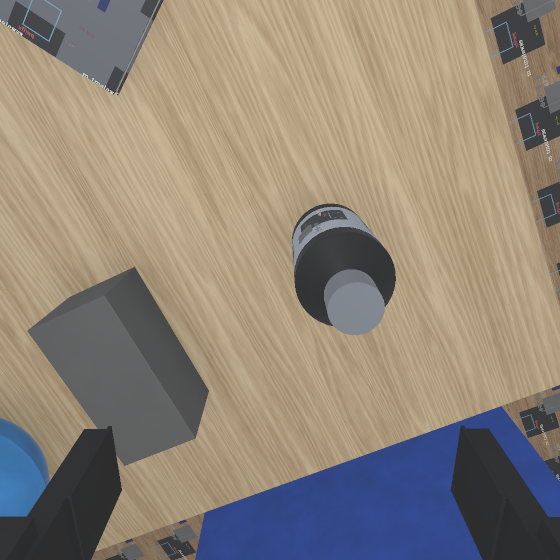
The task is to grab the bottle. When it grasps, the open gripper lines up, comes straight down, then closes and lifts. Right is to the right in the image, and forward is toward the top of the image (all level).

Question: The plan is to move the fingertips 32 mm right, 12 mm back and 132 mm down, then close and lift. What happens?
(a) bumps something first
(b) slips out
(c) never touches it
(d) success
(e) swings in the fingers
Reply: d
